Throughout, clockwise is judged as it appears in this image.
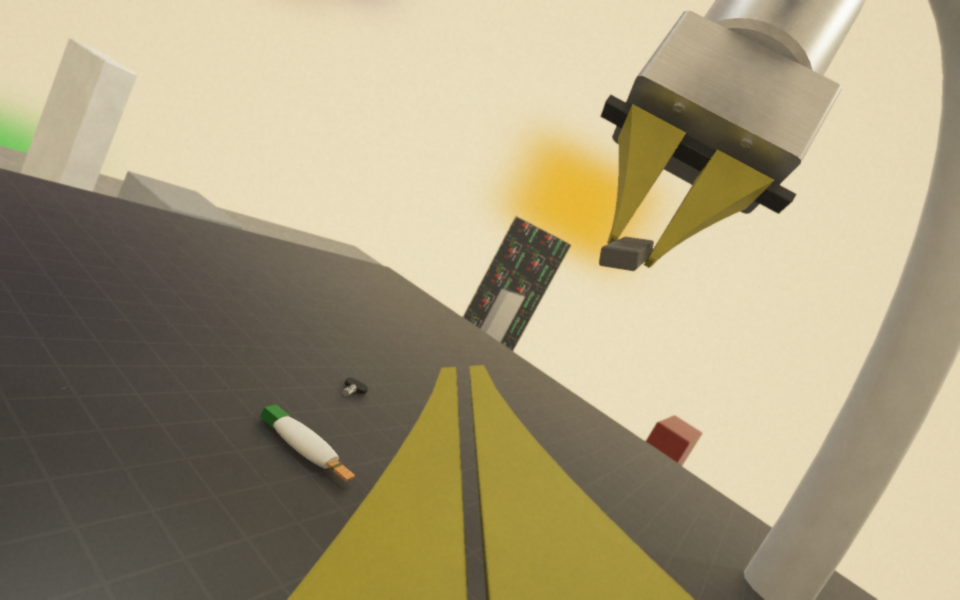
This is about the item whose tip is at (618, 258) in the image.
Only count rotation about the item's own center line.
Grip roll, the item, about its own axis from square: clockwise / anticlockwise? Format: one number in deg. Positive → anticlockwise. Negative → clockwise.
23
